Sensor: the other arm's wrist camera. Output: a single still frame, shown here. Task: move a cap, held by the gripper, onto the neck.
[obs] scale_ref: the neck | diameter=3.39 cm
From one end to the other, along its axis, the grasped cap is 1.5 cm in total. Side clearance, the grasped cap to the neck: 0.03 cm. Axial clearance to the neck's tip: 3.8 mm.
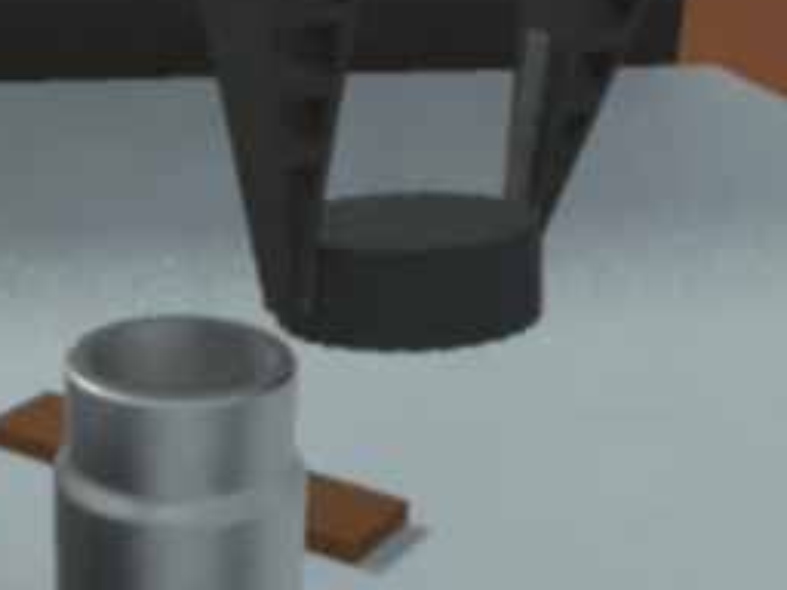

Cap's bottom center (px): [408, 314]
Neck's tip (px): [180, 355]
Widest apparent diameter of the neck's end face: 224 px
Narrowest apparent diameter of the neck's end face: 86 px
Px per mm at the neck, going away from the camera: 2.7
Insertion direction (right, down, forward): [-0.02, 0.93, 0.37]
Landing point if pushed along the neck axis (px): [406, 338]

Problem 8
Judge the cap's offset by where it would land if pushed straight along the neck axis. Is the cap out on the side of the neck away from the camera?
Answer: Yes

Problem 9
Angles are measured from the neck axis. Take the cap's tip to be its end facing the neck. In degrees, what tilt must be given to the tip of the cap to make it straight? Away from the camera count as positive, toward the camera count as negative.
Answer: +5.4°

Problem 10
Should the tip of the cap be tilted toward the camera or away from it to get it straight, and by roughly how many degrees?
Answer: Away from the camera, 5.4°

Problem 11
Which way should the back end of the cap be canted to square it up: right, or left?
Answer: It should be canted right.

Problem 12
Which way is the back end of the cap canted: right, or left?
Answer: It's canted left.
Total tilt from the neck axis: 7.1°
